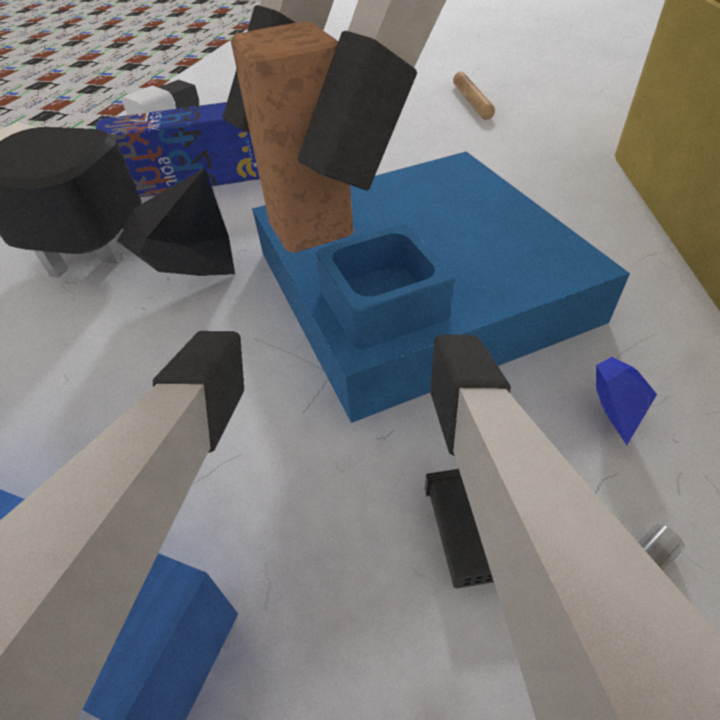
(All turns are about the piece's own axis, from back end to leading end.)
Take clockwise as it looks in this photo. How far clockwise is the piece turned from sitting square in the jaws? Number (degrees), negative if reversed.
16
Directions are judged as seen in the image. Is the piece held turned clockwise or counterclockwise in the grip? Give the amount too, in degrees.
Clockwise, 16 degrees
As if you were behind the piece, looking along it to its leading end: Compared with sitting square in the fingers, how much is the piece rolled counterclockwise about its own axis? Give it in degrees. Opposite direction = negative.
-16
